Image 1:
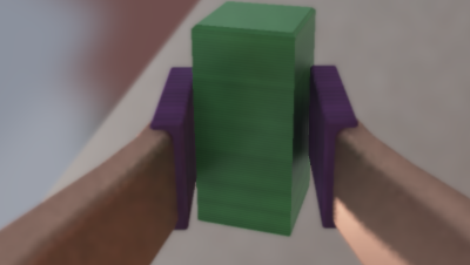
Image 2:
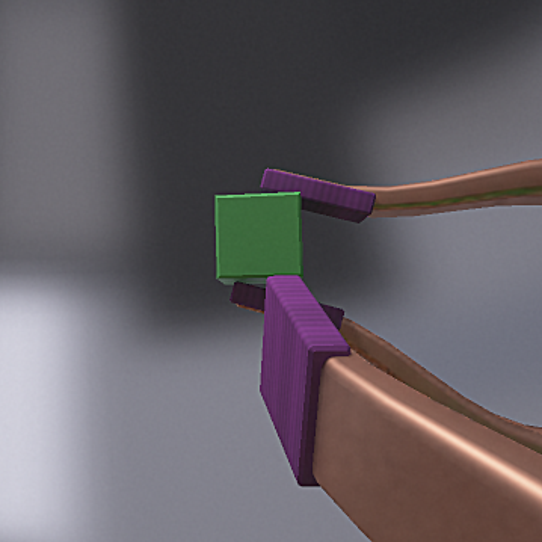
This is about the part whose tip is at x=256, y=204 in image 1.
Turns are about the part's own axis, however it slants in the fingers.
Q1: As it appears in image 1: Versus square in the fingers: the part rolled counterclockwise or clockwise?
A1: clockwise
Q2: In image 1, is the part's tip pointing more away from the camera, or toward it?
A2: away
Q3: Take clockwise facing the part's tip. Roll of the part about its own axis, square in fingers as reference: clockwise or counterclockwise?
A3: counterclockwise
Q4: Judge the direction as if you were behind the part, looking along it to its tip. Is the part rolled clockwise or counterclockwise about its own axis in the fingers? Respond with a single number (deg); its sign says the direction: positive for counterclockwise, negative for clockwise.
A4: -16
